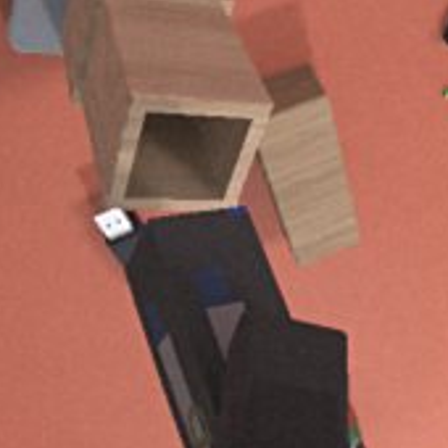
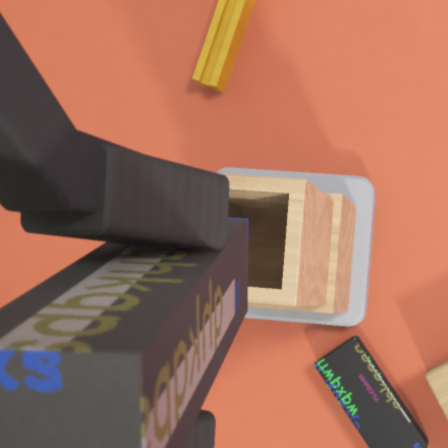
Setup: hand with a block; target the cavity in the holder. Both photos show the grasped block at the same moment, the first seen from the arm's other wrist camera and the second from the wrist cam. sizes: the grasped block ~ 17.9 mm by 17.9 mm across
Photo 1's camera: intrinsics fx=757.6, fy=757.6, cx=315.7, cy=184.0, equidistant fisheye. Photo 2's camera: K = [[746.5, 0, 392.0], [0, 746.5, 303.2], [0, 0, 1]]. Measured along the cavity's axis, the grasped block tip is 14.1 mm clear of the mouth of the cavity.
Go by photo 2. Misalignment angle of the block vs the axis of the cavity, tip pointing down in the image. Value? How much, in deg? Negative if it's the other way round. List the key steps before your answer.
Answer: Tip at (200, 262)
50 mm back along its center line: (122, 352)
If it were straight, that would be at (62, 243)
The difference has a component of 96.2 px down in the image
At about 8.03 px/mm, that's 96.2 / 8.03 = 12.0 mm
Its tail end leans asin(12.0 / 50) = 14° that way, so its tip points up in the image
Final answer: -14
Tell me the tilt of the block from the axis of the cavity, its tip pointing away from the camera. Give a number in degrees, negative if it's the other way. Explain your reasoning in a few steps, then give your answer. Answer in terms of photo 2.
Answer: Tip at (200, 262)
50 mm back along its center line: (122, 352)
If it were straight, that would be at (62, 243)
The difference has a component of 71.5 px towards the camera
At about 7.76 px/mm, that's 71.5 / 7.76 = 9.2 mm
Its tail end leans asin(9.2 / 50) = 11° that way, so its tip points away from the camera
Final answer: 11
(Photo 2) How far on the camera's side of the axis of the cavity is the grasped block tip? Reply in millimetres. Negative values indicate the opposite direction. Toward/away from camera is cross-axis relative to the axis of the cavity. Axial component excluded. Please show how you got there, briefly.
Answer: Photo 2: tip at (200, 262), cavity at (238, 237)
Photo 1: tip at (183, 237), cavity at (187, 159)
Let g be the gap along the axis, d the offset away from photo 2's camera, and s the offset downward in photo 2
s ≈ 6.4 mm
In photo 2 it looks 5.5 mm out along the axis: 0.29 g + 0.95 d - 0.06 s = 5.5
In photo 1 it looks 12.5 mm out along the axis: 0.68 g - 0.43 d + 0.59 s = 12.5
Solving: g = 14.0 mm, d = 1.9 mm
Final answer: -1.9
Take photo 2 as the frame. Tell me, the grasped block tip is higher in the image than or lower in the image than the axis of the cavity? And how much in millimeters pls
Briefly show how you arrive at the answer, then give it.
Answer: Tip at (200, 262), cavity at (238, 237)
Gap along the axis ≈ 14.1 mm
Pushed straight in, it lands at (223, 266)
Its miss has a component of 30.5 px down in the image
Scale that way ≈ 4.8 px/mm
Offset = 30.5 / 4.8 = 6.4 mm
Final answer: 6.4 mm lower
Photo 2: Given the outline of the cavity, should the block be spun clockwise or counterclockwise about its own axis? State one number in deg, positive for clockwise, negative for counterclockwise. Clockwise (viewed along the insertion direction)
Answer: 1
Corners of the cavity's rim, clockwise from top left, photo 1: (145, 111), (253, 118), (223, 200), (123, 198)
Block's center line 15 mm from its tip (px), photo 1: (211, 315)
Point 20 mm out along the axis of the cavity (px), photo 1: (215, 237)
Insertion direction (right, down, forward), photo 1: [-0.35, -0.66, 0.66]
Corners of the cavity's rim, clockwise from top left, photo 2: (195, 186), (289, 193), (281, 289), (188, 282)
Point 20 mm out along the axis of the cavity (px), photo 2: (206, 228)
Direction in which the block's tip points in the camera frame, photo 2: [-0.05, -0.28, 0.96]
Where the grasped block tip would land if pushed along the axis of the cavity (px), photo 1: (165, 183)
